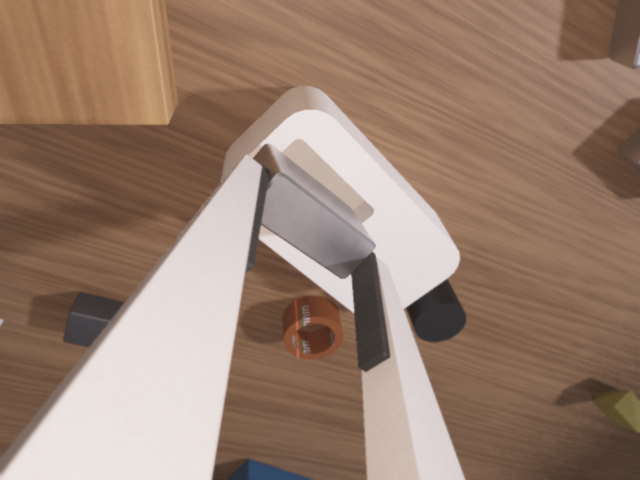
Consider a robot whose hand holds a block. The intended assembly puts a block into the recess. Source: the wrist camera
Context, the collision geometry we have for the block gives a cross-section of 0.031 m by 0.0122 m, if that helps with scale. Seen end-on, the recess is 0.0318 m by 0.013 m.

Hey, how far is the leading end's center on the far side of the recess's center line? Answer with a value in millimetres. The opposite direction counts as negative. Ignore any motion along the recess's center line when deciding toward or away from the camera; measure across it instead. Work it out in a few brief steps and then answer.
Leading end at x=297, y=193, recess at x=322, y=191
Gap along the axis ≈ 2.8 mm
Pushed straight in, it lands at x=296, y=188
Its miss has a component of 7.0 px closer to the camera
Scale that way ≈ 3.27 px/mm
Offset = 7.0 / 3.27 = 2.1 mm
Answer: -2.1
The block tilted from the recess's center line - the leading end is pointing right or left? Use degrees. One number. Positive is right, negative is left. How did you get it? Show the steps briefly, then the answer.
Leading end at x=297, y=193
20 mm back along its center line: x=313, y=227
If it were straight, that would be at x=302, y=235
The difference has a component of 12.0 px right
At about 4.38 px/mm, that's 12.0 / 4.38 = 2.7 mm
Its rear end leans asin(2.7 / 20) = 8° that way, so its leading end points left
Answer: -8
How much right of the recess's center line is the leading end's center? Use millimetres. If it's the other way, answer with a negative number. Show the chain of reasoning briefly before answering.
Leading end at x=297, y=193, recess at x=322, y=191
Gap along the axis ≈ 2.8 mm
Pushed straight in, it lands at x=296, y=188
Its miss has a component of 24.8 px left
Scale that way ≈ 3.7 px/mm
Offset = 24.8 / 3.7 = 6.7 mm
Answer: -6.7
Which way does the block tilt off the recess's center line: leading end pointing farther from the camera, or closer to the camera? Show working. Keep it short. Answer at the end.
If it were straight, the block would be seen about 29° from end-on
It's seen about 25° from end-on
Its rear end leans 29 - 25 = 4° closer to the camera, so its leading end points farther from the camera
Answer: farther
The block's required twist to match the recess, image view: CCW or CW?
CW
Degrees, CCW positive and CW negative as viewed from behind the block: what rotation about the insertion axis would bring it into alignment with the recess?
-4°
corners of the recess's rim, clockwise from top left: x=263, y=169, x=299, y=135, x=376, y=211, x=342, y=239
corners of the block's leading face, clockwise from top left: x=267, y=143, x=350, y=209, x=323, y=237, x=239, y=176
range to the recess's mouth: 12.8 cm
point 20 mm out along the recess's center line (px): x=331, y=231
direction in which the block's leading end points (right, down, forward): [-0.22, -0.47, 0.85]
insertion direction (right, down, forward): [-0.10, -0.56, 0.82]
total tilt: 9°
